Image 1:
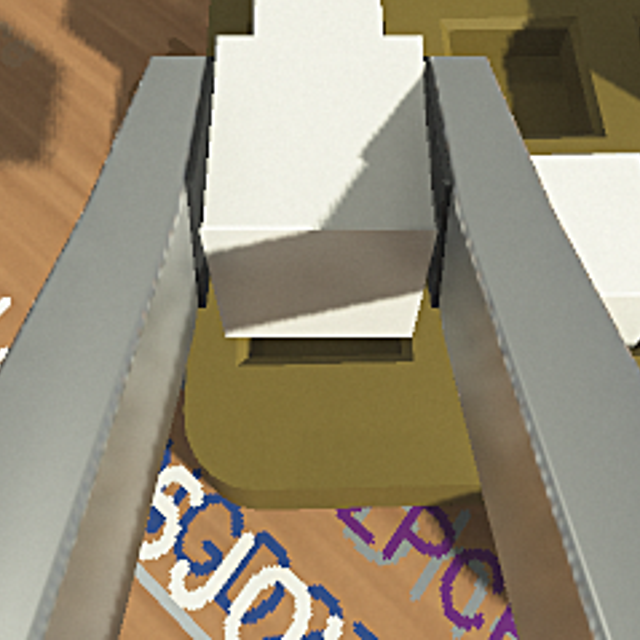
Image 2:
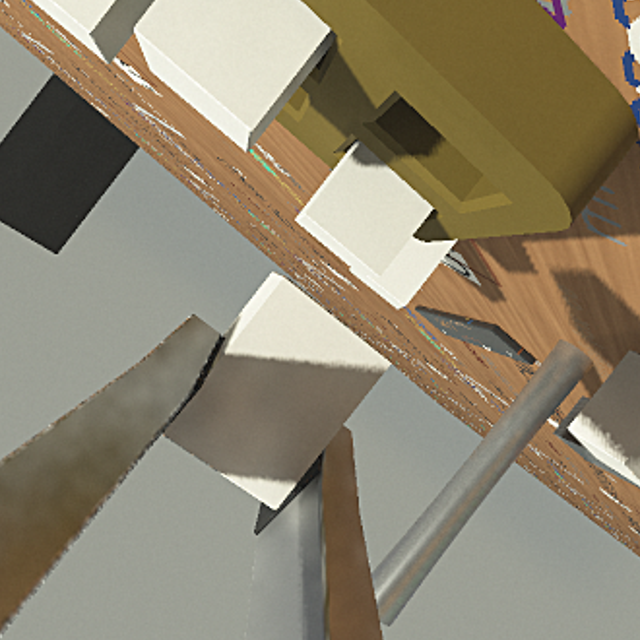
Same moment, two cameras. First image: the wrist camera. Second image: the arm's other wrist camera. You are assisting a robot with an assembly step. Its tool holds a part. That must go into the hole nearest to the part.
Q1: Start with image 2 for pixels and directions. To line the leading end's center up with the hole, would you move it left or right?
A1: Left

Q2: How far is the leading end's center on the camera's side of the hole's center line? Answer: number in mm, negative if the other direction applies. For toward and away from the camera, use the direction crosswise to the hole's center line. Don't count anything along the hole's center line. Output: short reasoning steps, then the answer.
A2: Image 2: leading end at [329, 313], hole at [432, 160]
Image 1: leading end at [318, 248], hole at [322, 277]
Let g be the gap along the axis, d the offset away from image 2's camera, and s the offset to the right in image 2
s ≈ 2.0 mm
In image 2 it looks 25.3 mm out along the axis: 0.96 g + 0.29 d = 25.3
In image 1 it looks 2.8 mm out along the axis: 0.36 g + 0.92 d - 0.18 s = 2.8
Solving: g = 28.7 mm, d = -7.8 mm
Final answer: 7.8

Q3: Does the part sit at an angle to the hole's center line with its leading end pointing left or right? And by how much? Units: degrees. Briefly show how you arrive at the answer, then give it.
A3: Leading end at [329, 313]
20 mm back along its center line: [244, 421]
If it were straight, that would be at [244, 421]
The difference has a component of 0.0 px right
At about 6.9 px/mm, that's 0.0 / 6.9 = 0.0 mm
Its back end leans asin(0.0 / 20) = 0° that way
Final answer: 0°
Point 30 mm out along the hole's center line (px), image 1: [323, 174]
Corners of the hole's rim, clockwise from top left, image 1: [250, 209], [391, 206], [402, 351], [246, 354]
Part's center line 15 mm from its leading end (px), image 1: [318, 184]
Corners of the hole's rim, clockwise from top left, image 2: [369, 127], [400, 99], [503, 198], [457, 208]
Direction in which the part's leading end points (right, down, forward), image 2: [0.62, -0.79, -0.02]
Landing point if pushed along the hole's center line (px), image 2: [452, 156]
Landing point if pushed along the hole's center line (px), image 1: [318, 337]
